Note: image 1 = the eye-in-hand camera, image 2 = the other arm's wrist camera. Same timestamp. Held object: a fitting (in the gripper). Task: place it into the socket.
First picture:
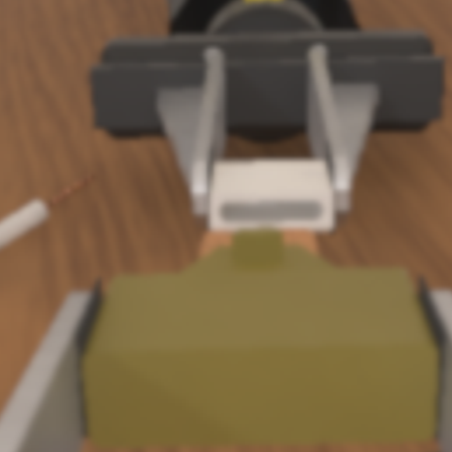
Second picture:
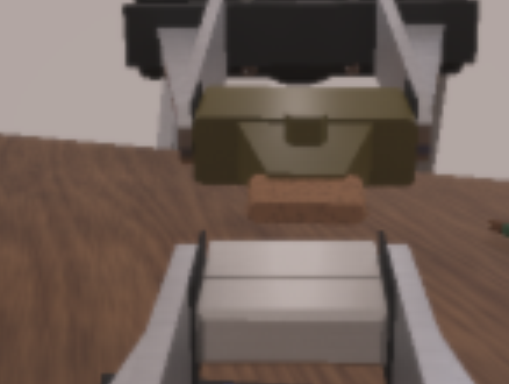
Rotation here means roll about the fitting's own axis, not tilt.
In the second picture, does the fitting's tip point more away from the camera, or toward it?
toward
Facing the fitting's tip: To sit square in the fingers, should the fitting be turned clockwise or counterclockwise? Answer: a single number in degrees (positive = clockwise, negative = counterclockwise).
-1
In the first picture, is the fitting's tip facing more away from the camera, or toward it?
away
